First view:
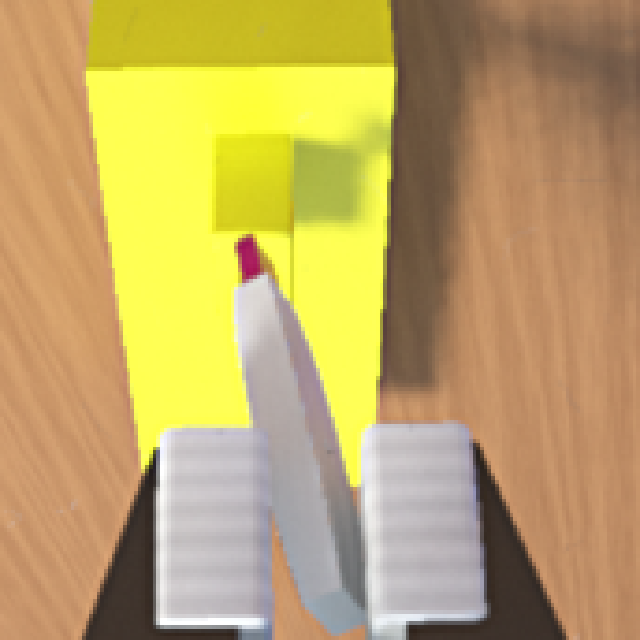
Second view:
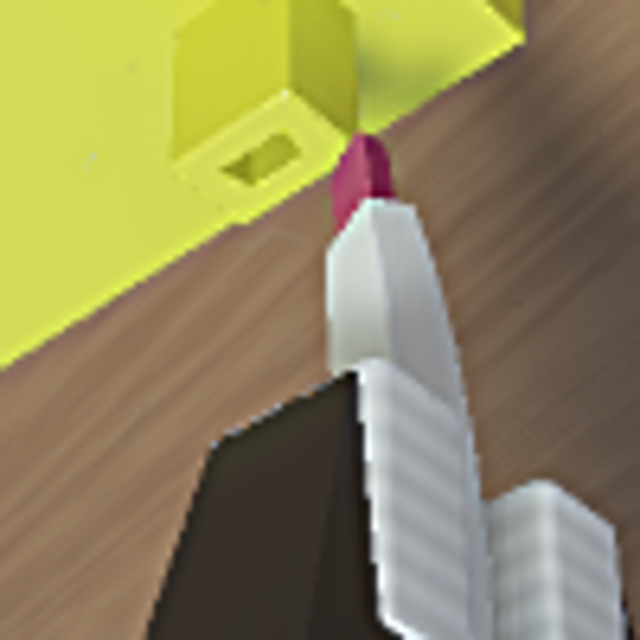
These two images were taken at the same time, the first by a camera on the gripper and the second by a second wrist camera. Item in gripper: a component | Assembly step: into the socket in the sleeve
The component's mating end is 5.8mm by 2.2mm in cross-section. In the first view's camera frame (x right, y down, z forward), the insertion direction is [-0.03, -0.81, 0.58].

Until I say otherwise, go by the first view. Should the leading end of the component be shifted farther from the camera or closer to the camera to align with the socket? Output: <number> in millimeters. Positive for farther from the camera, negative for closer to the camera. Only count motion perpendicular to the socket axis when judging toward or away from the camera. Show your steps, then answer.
The first view: tip at (253, 245), socket at (253, 277)
The second view: tip at (356, 145), socket at (264, 162)
Let g be the gap along the axis, d the offset away from the first view's camera, and s the offset to the right in the first view
s ≈ 0.0 mm
In the first view it looks -3.2 mm out along the axis: 0.73 g + 0.69 d = -3.2
In the second view it looks 6.7 mm across the axis (right is positive): -0.75 d + 0.66 s = 6.7
Solving: g = 4.1 mm, d = -8.9 mm
Final answer: 8.9
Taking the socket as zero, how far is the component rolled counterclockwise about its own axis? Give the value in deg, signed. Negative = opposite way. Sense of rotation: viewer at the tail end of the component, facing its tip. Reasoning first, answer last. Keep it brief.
Across its tip, its midline runs from (246, 248) to (259, 242)
Matched to the socket, that would run from (245, 246) to (260, 244)
So it's rolled about 25° counterclockwise
Final answer: 25
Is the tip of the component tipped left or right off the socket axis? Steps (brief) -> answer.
Tip at (253, 245)
30 mm back along its center line: (309, 486)
If it were straight, that would be at (254, 490)
The difference has a component of 54.6 px right
At about 11.33 px/mm, that's 54.6 / 11.33 = 4.8 mm
Its tail end leans asin(4.8 / 30) = 9° that way, so its tip points left
Final answer: left
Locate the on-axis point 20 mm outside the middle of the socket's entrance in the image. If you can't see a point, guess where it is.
(254, 427)
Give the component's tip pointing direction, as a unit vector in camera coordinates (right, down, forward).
[-0.19, -0.80, 0.57]
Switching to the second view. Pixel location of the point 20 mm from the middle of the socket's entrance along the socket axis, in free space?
(263, 365)
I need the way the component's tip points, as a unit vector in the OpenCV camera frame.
[-0.14, -0.88, 0.46]
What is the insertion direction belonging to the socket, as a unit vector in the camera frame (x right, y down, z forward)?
[-0.04, -0.82, 0.57]
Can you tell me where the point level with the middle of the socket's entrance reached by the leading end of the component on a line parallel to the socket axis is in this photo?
(355, 106)
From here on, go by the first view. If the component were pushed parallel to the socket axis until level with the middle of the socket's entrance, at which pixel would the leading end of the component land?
(252, 215)
